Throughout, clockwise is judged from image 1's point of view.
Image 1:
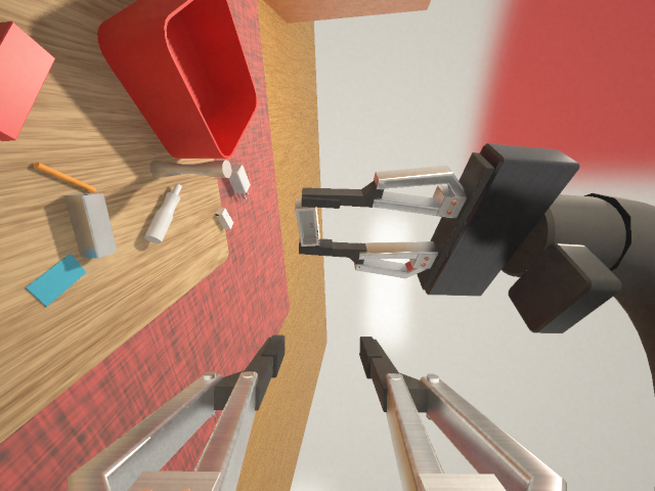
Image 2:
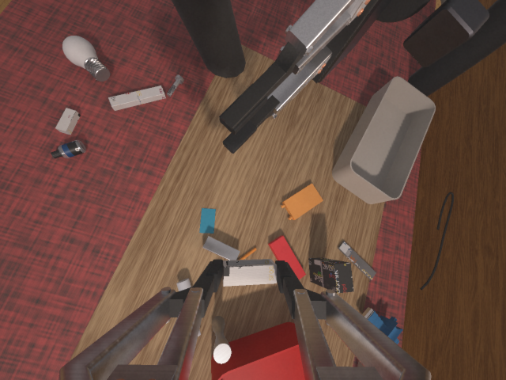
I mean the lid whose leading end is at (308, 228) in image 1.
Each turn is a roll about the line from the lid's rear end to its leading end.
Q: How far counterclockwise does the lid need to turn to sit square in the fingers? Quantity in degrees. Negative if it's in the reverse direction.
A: -9.9
